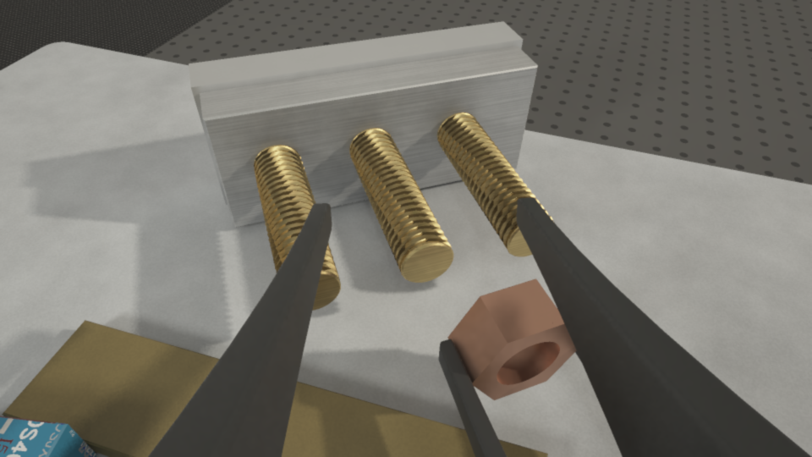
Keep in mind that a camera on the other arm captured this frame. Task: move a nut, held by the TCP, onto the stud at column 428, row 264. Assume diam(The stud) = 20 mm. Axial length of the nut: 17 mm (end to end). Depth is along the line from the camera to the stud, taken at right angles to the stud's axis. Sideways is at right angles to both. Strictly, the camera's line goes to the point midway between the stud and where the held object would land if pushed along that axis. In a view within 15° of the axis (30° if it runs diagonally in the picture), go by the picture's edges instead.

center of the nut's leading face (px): (501, 318)
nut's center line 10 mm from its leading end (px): (516, 344)
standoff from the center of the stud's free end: 27.8 mm
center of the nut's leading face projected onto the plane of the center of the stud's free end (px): (466, 256)

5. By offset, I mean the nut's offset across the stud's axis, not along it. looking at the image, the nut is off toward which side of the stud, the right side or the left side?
the right side

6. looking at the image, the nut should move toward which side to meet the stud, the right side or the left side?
the left side

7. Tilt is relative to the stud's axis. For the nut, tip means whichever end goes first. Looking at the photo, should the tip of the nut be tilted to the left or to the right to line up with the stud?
To the right.

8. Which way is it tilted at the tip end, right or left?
left

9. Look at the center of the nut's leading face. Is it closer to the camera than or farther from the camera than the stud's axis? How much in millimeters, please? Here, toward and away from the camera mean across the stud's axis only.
5.9 mm farther

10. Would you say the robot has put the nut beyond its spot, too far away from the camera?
Yes
